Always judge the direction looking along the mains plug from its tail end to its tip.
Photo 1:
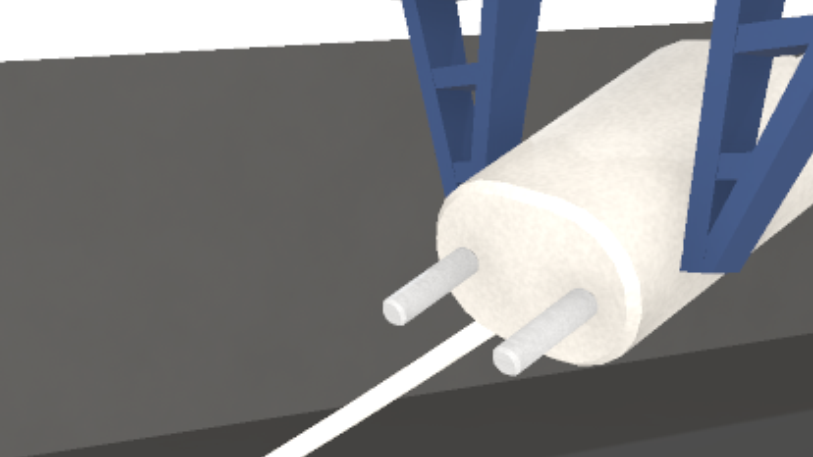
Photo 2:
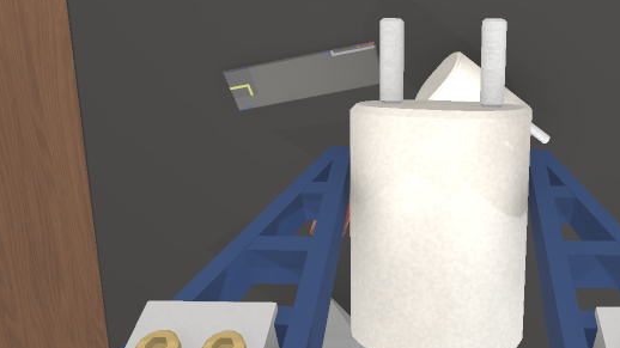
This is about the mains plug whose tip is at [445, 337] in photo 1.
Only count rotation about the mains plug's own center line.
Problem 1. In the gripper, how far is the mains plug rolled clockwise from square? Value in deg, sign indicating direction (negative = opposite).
-15.1
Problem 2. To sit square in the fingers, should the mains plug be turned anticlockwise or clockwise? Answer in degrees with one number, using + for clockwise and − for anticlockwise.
15.1
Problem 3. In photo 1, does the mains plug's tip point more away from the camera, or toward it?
toward
